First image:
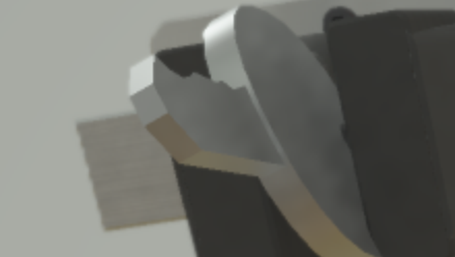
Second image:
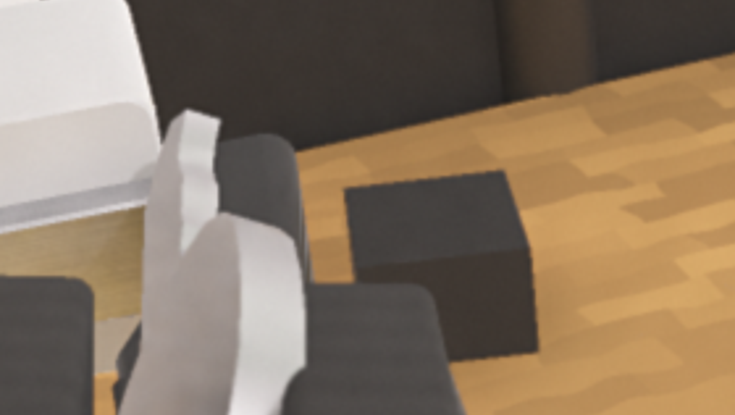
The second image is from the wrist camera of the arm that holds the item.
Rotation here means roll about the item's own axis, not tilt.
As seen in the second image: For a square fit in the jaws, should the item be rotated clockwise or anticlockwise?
Anticlockwise
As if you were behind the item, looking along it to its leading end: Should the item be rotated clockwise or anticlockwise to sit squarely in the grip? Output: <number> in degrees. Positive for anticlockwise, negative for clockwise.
19
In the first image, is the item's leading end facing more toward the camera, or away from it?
Toward
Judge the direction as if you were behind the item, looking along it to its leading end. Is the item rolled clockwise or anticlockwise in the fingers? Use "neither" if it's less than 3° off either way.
Clockwise
